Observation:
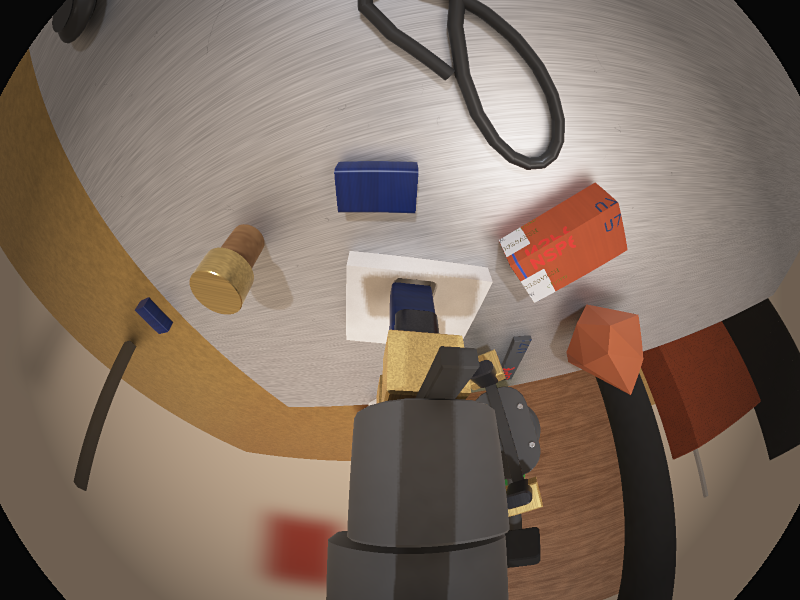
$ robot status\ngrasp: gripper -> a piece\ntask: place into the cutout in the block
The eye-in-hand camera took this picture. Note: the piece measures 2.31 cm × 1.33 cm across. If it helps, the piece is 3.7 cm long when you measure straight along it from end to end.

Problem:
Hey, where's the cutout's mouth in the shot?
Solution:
[414, 289]
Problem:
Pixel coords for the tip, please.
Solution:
[410, 292]
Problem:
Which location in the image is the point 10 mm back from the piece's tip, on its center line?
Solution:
[411, 304]
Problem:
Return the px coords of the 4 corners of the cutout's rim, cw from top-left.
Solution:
[395, 278], [436, 283], [431, 299], [392, 295]
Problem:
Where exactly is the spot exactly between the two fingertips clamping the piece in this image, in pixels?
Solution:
[411, 330]
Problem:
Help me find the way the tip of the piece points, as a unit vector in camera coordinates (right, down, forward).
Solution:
[-0.01, -0.65, 0.76]
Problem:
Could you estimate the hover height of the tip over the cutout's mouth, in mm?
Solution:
3 mm
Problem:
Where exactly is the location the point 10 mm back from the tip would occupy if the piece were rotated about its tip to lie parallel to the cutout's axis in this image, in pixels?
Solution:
[411, 305]
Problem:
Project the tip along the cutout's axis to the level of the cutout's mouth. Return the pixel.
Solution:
[410, 289]
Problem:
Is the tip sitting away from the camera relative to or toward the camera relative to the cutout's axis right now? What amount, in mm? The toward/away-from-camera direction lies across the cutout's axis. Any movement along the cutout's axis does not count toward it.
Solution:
Toward, 1 mm
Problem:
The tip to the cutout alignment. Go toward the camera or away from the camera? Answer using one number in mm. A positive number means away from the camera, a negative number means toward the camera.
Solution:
1
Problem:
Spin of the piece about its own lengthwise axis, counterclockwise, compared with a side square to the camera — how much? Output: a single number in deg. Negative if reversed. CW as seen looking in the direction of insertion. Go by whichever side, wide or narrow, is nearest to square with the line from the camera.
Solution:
-12
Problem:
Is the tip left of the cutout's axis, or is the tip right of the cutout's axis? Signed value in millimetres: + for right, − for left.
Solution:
-2
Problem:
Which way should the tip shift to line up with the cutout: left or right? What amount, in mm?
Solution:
Right, 2 mm
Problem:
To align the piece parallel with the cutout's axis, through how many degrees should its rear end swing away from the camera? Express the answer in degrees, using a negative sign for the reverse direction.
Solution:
6
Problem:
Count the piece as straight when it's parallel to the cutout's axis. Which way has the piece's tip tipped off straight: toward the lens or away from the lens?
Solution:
Away from the lens, by 6°.
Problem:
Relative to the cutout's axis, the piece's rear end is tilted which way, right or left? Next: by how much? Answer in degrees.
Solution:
Right, 1°
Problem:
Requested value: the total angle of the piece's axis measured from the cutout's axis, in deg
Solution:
6°
